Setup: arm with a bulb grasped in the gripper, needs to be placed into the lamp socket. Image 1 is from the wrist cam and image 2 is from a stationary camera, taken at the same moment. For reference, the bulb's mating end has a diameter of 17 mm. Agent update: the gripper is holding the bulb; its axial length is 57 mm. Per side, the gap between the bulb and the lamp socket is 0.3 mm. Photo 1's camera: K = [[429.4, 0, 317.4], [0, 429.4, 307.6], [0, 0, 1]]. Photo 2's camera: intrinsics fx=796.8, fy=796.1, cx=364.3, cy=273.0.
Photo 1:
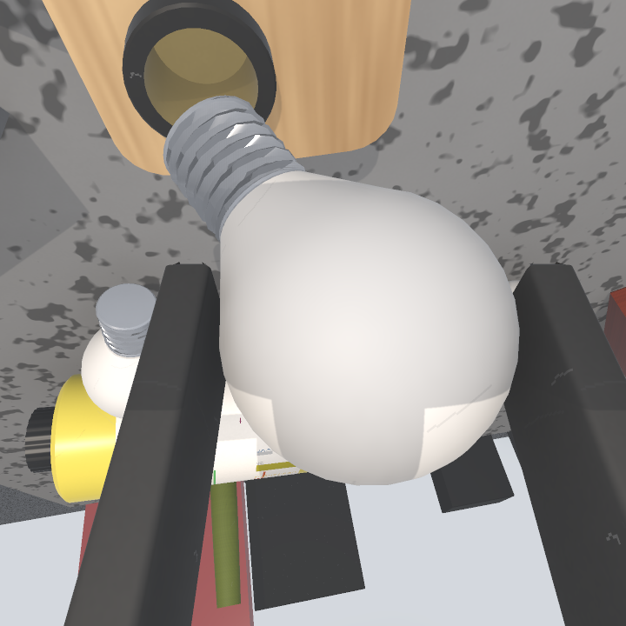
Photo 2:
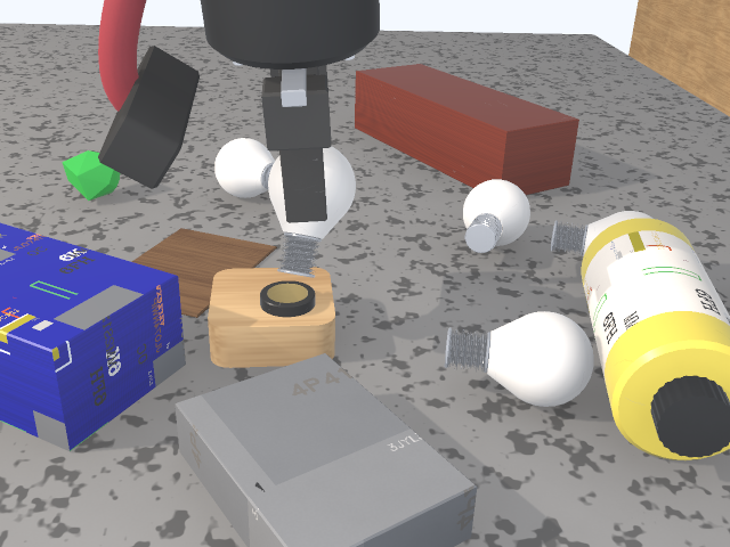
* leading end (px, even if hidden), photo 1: (210, 141)
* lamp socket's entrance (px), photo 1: (203, 88)
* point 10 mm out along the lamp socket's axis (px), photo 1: (204, 125)
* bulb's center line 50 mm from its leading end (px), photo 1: (418, 402)
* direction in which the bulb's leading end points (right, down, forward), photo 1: [-0.59, -0.76, 0.27]
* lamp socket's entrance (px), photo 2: (287, 293)
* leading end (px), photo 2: (295, 274)
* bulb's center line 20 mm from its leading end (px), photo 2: (304, 228)
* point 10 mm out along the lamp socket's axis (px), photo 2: (287, 272)
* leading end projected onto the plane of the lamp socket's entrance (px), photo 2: (296, 292)
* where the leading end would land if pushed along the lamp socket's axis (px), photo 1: (208, 109)
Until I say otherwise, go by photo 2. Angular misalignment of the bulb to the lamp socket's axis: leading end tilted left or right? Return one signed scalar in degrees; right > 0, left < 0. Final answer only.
-11
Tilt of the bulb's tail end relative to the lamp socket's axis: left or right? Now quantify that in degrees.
right, 11°
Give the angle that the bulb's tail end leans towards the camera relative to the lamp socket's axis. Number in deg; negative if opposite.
-27
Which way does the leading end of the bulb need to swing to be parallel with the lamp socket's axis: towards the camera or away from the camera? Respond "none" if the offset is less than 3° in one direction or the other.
away
